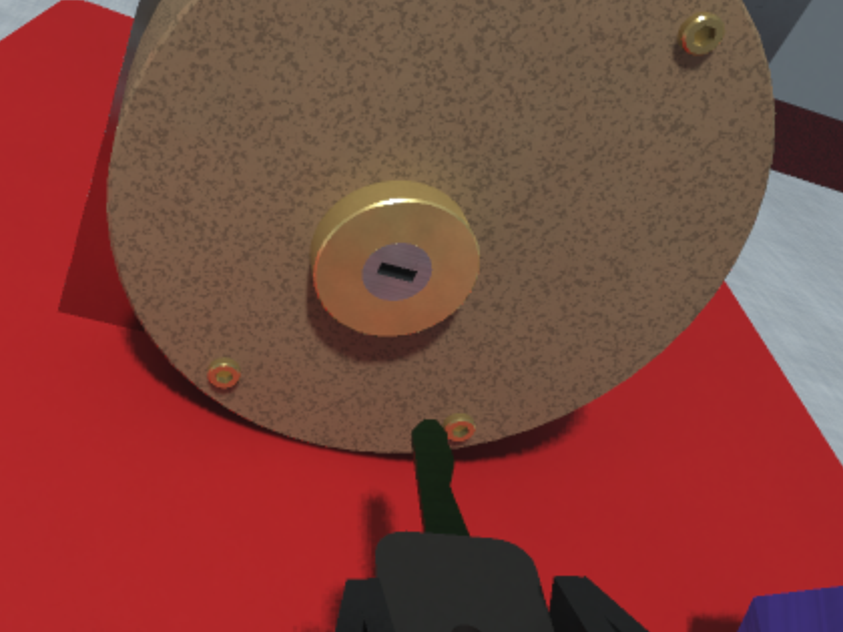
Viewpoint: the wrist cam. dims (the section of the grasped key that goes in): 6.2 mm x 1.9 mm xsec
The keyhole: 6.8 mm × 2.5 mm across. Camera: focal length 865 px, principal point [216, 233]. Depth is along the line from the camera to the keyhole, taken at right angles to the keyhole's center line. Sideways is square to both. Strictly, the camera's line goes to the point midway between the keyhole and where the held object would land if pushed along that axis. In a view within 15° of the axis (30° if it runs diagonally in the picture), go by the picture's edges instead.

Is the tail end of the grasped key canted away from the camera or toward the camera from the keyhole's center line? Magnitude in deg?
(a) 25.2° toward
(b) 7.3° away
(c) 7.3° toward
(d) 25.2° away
c
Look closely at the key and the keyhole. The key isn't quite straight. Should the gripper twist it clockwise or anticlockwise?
clockwise
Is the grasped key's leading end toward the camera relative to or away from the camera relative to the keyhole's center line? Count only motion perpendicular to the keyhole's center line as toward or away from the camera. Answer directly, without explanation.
away
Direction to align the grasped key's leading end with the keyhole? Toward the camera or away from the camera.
toward
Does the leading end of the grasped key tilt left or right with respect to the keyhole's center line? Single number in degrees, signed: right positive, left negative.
4.8
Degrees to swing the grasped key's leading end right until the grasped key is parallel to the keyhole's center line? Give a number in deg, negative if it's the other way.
-4.8
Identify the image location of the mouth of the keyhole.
[396, 272]
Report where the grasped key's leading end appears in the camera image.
[429, 424]
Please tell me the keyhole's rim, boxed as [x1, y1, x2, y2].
[376, 261, 417, 282]
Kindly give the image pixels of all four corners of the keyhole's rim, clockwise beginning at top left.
[381, 261], [417, 271], [411, 282], [376, 273]
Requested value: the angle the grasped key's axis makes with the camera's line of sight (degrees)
38.7
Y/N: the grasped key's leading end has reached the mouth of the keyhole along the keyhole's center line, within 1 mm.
no
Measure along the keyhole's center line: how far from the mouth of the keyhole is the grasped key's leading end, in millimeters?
25 mm
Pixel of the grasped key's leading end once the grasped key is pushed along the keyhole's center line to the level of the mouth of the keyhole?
[400, 328]
